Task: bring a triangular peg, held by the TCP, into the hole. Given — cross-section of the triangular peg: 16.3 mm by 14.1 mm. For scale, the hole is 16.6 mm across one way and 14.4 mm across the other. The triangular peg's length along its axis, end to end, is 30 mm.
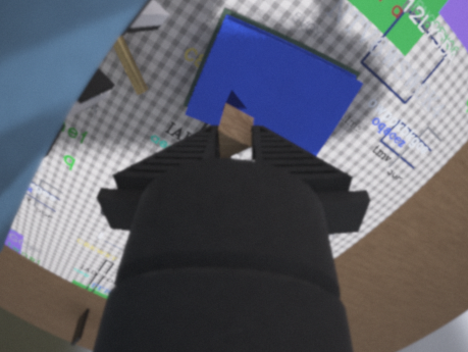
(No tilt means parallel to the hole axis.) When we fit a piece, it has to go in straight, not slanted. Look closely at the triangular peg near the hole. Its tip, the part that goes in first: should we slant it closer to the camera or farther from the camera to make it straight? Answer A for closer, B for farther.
A

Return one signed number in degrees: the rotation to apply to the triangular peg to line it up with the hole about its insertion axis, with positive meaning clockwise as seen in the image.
25

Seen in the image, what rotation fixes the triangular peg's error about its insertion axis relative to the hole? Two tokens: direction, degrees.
clockwise 25

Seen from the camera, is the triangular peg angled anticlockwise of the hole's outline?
Yes

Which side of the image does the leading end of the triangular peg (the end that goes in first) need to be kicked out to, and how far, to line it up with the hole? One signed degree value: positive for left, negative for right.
4°

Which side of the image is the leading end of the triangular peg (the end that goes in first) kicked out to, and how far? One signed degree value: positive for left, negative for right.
-4°

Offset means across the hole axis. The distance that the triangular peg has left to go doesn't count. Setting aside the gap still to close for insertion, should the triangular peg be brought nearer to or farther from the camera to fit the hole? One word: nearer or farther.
farther

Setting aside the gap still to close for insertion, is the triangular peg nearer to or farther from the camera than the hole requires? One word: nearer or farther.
nearer

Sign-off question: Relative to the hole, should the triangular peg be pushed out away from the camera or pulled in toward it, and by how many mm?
Out away from the camera, 8.8 mm

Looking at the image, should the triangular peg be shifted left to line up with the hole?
Yes

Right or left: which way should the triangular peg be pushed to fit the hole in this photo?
It should be pushed to the left.
